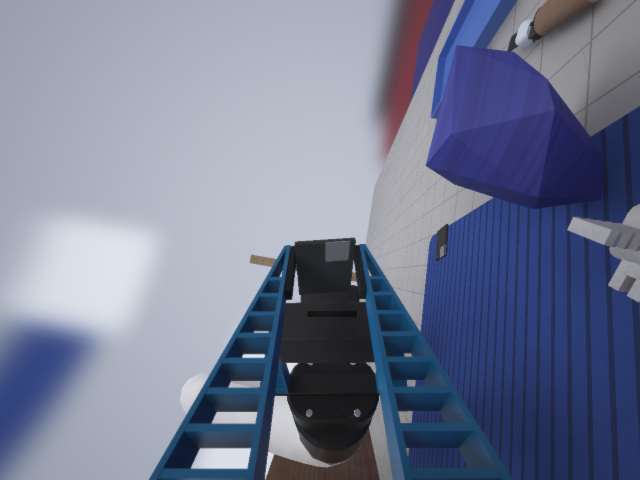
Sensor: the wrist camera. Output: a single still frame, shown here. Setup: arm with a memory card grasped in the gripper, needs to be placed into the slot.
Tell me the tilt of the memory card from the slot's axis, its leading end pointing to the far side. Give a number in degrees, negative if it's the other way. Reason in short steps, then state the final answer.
If it were straight, the memory card would be seen about 35° from end-on
It's seen about 37° from end-on
Its back end leans 37 - 35 = 2° to the far side, so its leading end points to the near side
Final answer: -2
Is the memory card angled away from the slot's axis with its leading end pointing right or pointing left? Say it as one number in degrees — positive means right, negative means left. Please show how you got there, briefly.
Leading end at [324, 291]
30 mm back along its center line: [325, 244]
If it were straight, that would be at [323, 247]
The difference has a component of 1.3 px right
At about 2.54 px/mm, that's 1.3 / 2.54 = 0.5 mm
Its back end leans asin(0.5 / 30) = 1° that way, so its leading end points left
Final answer: -1
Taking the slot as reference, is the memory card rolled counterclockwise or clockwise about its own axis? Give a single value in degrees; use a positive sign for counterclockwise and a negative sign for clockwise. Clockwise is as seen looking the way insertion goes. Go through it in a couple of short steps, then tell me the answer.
Across its leading end, its midline runs from [298, 293] to [349, 289]
Matched to the slot, that would run from [298, 291] to [350, 291]
So it's rolled about 6° counterclockwise
Final answer: 6
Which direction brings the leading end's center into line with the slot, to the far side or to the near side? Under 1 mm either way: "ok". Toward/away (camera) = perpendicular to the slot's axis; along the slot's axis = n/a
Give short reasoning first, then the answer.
Leading end at [324, 291], slot at [332, 313]
Gap along the axis ≈ 15.3 mm
Pushed straight in, it lands at [324, 308]
Its miss has a component of 5.0 px to the far side
Scale that way ≈ 1.76 px/mm
Offset = 5.0 / 1.76 = 2.8 mm
Final answer: Near side
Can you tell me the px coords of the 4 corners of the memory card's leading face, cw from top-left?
[298, 291], [349, 287], [350, 291], [299, 295]
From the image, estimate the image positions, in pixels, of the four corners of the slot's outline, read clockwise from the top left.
[307, 311], [357, 310], [358, 316], [307, 317]
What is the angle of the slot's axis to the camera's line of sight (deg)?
30°
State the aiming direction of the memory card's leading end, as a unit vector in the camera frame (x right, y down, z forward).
[0.00, 0.74, 0.67]
